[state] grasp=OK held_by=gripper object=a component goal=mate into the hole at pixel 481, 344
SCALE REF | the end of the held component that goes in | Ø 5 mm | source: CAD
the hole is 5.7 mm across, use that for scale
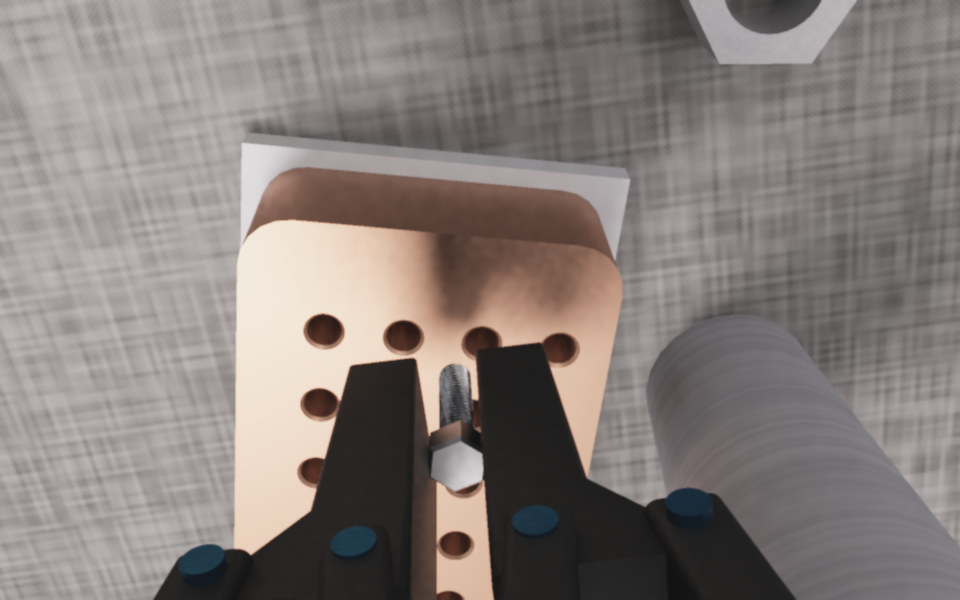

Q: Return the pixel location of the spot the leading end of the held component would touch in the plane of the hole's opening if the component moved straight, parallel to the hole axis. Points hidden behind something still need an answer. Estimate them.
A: (453, 339)
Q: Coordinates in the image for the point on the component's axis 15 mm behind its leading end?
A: (456, 430)
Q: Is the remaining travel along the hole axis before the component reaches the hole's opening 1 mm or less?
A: no
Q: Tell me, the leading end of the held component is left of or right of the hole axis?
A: left
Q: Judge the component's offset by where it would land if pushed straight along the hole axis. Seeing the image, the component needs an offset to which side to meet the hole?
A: The right
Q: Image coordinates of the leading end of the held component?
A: (454, 376)
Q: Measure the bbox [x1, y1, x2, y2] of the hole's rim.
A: [464, 328, 499, 359]
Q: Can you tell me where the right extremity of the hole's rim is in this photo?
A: (499, 343)
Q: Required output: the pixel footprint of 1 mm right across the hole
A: 6.1
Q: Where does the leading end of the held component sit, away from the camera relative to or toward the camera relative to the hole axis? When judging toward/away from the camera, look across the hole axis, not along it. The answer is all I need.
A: toward
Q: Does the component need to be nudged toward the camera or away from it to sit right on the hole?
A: Away from it
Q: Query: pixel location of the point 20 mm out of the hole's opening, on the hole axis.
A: (487, 412)
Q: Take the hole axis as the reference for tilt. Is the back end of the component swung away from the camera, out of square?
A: No
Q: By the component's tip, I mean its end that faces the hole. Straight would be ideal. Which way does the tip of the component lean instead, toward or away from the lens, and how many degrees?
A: Away from the lens, 1.5°
